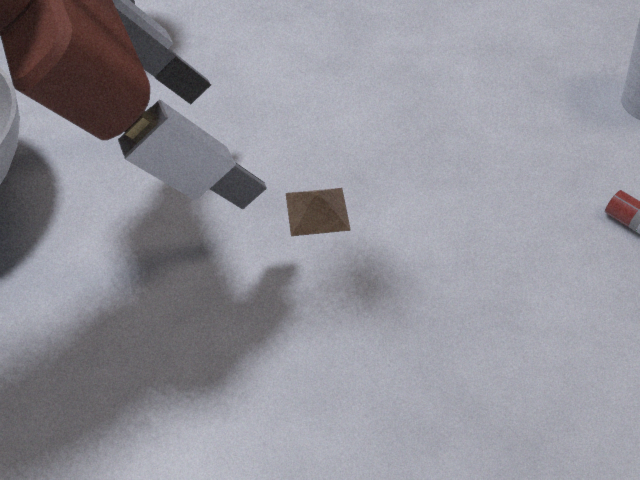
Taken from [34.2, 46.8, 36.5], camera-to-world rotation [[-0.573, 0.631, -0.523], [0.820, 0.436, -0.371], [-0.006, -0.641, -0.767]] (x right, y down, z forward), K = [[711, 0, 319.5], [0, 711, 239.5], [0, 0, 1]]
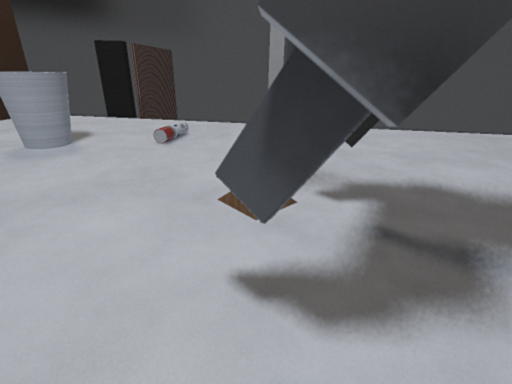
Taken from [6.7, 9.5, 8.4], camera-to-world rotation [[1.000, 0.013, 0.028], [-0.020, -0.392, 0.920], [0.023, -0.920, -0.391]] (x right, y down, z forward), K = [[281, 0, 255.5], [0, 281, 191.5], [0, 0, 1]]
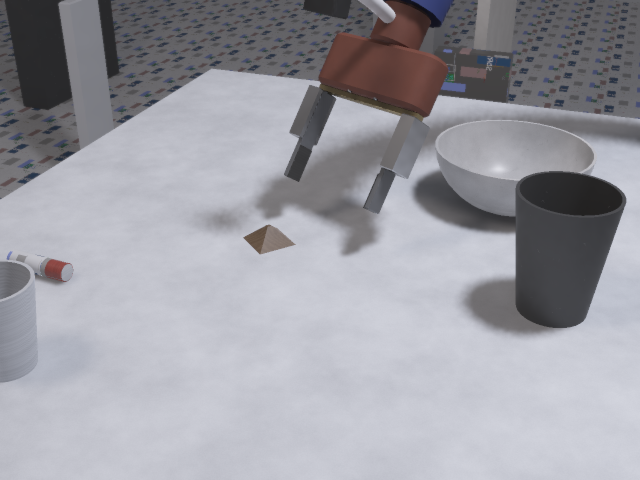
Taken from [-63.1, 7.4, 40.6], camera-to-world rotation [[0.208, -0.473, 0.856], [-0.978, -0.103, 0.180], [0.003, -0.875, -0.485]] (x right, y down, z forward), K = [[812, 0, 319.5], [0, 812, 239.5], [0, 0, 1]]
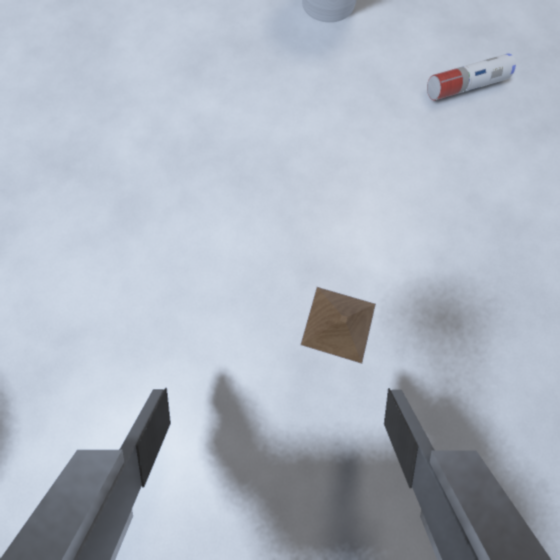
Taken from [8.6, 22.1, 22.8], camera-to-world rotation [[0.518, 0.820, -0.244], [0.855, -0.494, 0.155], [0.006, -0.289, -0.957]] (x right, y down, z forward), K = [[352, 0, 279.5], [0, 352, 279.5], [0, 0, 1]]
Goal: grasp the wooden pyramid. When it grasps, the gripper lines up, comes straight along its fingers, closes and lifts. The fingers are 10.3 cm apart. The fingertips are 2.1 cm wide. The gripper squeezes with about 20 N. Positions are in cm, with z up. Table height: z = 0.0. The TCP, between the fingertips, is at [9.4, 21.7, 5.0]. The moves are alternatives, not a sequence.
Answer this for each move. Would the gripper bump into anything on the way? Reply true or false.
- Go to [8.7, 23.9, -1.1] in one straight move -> true
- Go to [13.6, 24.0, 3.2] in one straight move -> false
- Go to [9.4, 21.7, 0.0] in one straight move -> true
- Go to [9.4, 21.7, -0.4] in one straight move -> true
